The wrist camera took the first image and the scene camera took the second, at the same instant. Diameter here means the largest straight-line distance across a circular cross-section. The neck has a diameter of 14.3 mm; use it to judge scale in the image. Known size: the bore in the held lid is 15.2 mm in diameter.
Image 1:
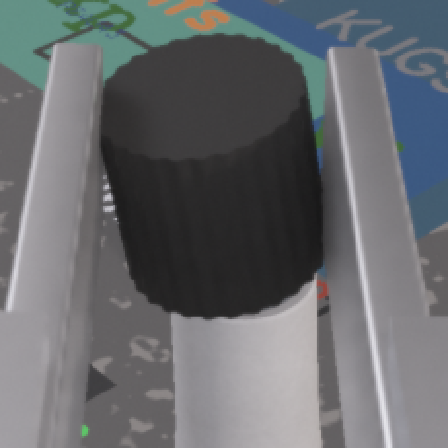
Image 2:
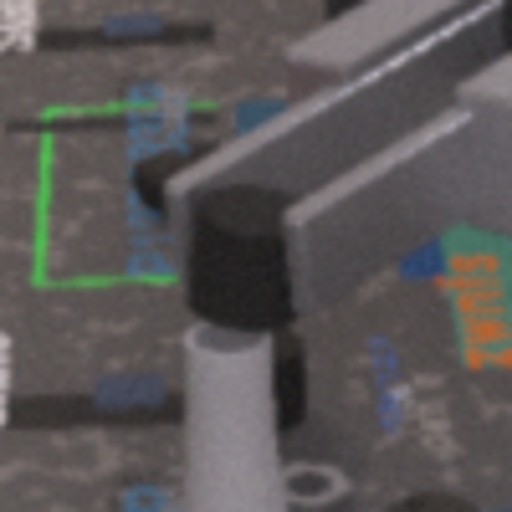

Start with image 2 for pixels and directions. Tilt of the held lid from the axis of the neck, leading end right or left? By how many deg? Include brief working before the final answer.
Leading end at (243, 305)
10 mm back along its center line: (249, 252)
If it were straight, that would be at (241, 251)
The difference has a component of 8.6 px right
At about 6.1 px/mm, that's 8.6 / 6.1 = 1.4 mm
Its rear end leans asin(1.4 / 10) = 8° that way, so its leading end points left
Final answer: 8° left
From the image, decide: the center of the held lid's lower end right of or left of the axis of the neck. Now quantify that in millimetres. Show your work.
Leading end at (243, 305), neck at (227, 337)
Gap along the axis ≈ 5.2 mm
Pushed straight on, it lands at (244, 332)
Its miss has a component of 17.1 px right
Scale that way ≈ 6.03 px/mm
Offset = 17.1 / 6.03 = 2.8 mm
Final answer: 2.8 mm right
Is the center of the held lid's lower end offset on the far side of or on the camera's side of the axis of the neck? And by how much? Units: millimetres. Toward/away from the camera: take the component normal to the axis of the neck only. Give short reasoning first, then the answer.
Image 2: leading end at (243, 305), neck at (227, 337)
Image 1: leading end at (228, 248), neck at (243, 275)
Let g be the gap along the axis, d the offset away from image 2's camera, and s the offset to the right in image 2
s ≈ 2.8 mm
In image 2 it looks 5.3 mm out along the axis: 0.89 g + 0.46 d = 5.3
In image 1 it looks 2.5 mm out along the axis: 0.81 g - 0.45 d - 0.38 s = 2.5
Solving: g = 5.2 mm, d = 1.5 mm
Final answer: 1.5 mm to the far side
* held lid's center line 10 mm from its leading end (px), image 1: (212, 163)
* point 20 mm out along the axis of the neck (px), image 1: (237, 95)
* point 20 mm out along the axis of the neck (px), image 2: (223, 229)
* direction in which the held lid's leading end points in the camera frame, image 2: [-0.04, 0.89, 0.45]
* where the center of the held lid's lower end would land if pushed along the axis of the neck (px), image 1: (230, 294)
